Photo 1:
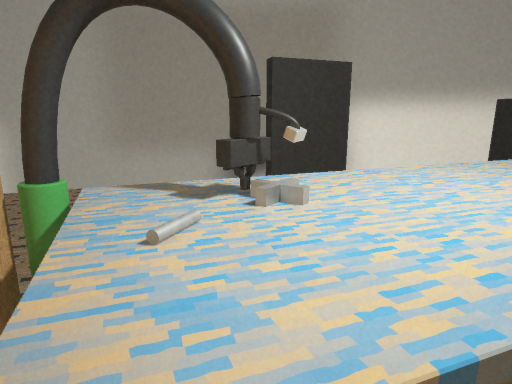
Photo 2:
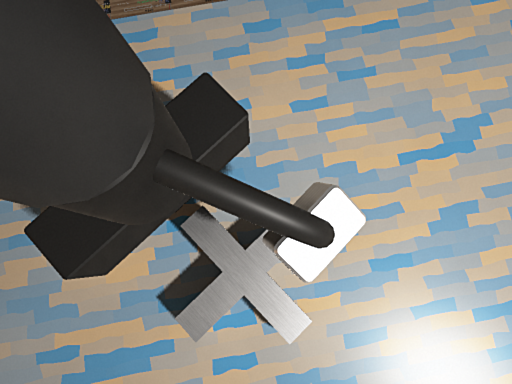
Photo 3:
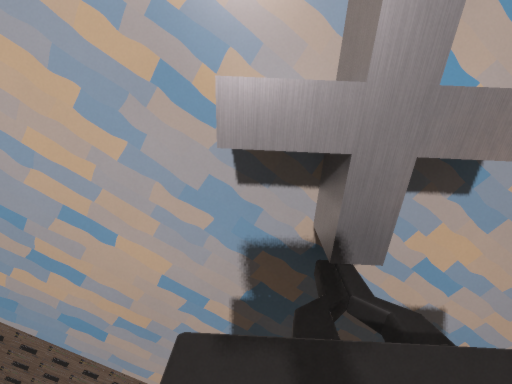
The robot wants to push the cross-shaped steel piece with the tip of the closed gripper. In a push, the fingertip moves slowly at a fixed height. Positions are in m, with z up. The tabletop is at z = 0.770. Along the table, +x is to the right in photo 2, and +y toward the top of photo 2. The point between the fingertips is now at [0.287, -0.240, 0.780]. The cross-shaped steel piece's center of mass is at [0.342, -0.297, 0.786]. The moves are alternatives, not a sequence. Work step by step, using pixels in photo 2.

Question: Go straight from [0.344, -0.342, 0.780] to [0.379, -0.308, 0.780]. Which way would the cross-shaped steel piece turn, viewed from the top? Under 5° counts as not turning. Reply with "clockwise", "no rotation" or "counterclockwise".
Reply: Center of mass: [245, 271]
Path: [248, 331] to [293, 286]
Looking along the push, its line passes 0.034 m right of the center of mass.
Pushing on the right turns it counterclockwise.
Answer: counterclockwise

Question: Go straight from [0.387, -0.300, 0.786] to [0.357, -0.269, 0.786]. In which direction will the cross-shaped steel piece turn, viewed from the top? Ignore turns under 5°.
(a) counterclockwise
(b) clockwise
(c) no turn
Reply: Center of mass: [245, 271]
Path: [303, 275] to [265, 235]
Looking along the push, its line passes 0.030 m right of the center of mass.
Pushing on the right turns it counterclockwise.
Answer: a
